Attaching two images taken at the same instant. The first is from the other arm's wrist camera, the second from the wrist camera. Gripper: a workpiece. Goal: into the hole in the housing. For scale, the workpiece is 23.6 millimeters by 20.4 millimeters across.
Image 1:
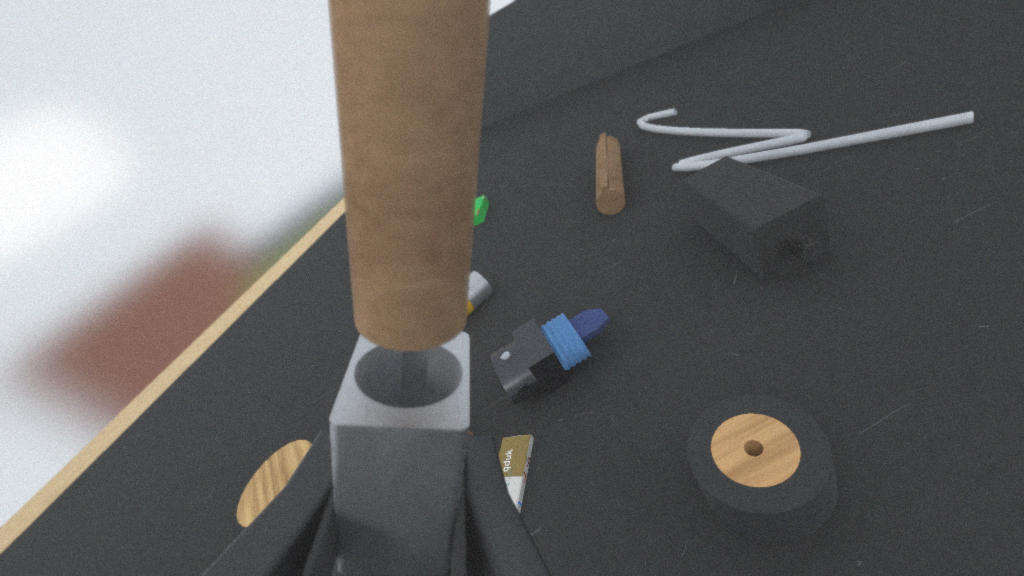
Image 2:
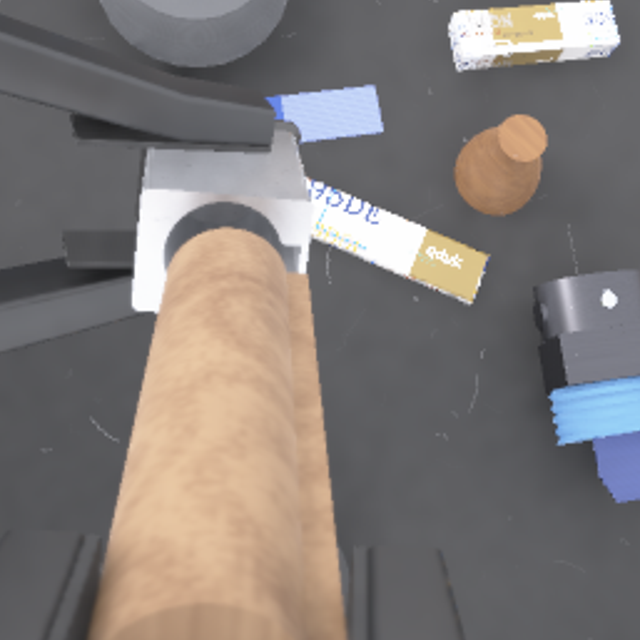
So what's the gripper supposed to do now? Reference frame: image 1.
Swing the workpiece's rear end 2° right and 3° to the far side, pivoting on its leading end. Twist it 2° clockwise, as seen from its rear end. Then slide it straight in.
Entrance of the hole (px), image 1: (410, 370)
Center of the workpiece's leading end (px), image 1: (412, 316)
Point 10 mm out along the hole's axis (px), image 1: (412, 328)
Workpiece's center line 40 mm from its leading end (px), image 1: (411, 84)
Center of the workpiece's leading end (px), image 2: (227, 284)
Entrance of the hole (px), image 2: (223, 255)
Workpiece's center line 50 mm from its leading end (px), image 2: (216, 430)
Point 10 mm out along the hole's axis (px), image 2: (224, 278)
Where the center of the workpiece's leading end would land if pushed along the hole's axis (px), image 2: (225, 255)
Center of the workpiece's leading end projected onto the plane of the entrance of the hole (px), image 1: (409, 369)
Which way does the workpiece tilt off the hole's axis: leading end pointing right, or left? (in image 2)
Right
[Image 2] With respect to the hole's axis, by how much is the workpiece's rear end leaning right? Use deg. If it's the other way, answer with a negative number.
-3
